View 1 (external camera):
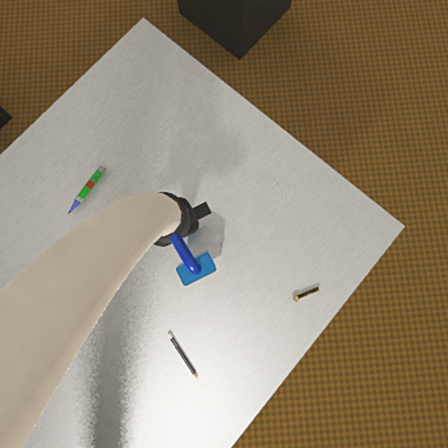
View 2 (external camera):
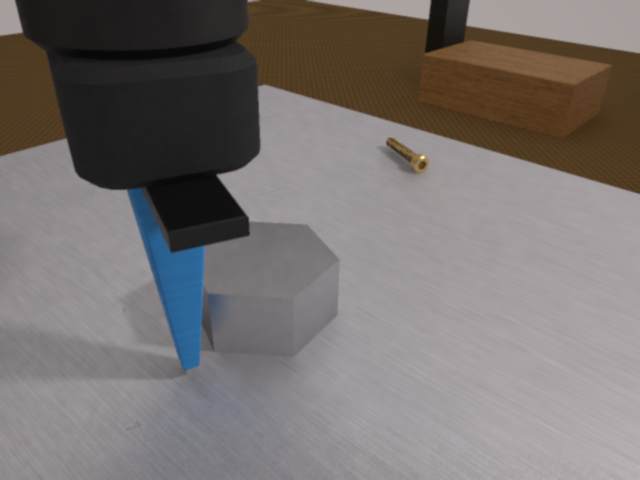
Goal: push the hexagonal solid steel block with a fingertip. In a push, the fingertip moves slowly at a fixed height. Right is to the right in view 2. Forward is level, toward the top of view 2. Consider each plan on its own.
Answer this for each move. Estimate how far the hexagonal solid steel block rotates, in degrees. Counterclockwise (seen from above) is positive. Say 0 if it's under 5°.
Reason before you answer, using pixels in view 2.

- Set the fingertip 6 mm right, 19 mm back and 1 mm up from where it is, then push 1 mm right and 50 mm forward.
Center of mass: [263, 284]
Path: [195, 397] to [218, 312]
Looking along the push, its line passes 20 mm left of the center of mass.
Pushing on the left turns it clockwise.
Answer: -28

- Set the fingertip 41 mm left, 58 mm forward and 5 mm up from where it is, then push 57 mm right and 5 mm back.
Center of mass: [263, 284]
Path: [127, 270] to [242, 277]
Looking along the push, its line passes 13 mm left of the center of mass.
Pushing on the left turns it clockwise.
Answer: -14
